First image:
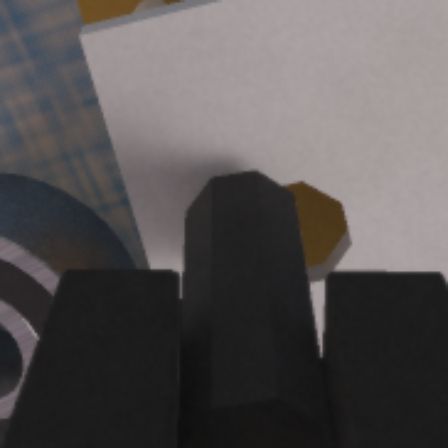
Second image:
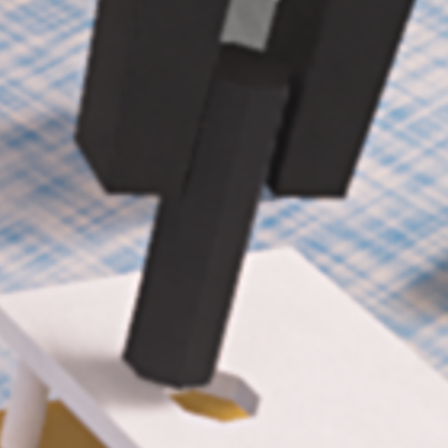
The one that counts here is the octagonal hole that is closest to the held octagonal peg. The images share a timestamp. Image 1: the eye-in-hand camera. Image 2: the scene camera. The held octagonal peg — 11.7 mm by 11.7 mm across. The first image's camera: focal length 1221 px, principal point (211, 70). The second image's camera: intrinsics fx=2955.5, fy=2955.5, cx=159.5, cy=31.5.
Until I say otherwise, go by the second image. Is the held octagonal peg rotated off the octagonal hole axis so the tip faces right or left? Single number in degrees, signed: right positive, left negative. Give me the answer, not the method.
0

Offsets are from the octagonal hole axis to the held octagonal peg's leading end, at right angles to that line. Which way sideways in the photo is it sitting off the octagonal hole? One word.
left

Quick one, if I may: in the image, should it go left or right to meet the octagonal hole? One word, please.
right

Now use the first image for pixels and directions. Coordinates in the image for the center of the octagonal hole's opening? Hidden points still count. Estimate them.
(292, 236)

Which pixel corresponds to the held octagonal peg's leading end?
(243, 222)

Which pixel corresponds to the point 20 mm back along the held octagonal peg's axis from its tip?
(249, 317)

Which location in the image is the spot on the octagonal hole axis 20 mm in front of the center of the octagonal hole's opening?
(305, 329)

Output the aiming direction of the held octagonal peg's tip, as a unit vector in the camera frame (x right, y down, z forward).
[0.00, -0.31, 0.95]

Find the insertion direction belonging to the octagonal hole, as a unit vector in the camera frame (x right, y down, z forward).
[0.00, -0.31, 0.95]

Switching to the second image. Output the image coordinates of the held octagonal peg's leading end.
(169, 362)

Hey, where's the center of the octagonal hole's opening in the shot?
(212, 393)

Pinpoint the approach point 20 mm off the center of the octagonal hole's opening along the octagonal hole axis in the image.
(246, 257)

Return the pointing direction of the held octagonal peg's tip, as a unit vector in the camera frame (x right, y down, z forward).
[-0.21, 0.89, 0.41]

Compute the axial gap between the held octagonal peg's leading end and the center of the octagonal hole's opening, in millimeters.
2.8 mm

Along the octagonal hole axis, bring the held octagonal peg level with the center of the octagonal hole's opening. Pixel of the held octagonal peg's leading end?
(164, 381)

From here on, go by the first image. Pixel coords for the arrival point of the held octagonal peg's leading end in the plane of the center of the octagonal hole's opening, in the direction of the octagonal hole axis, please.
(242, 211)

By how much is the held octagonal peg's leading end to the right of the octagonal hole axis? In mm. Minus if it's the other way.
-5.1

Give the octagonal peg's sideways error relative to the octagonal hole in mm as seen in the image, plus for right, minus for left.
-5.1 mm
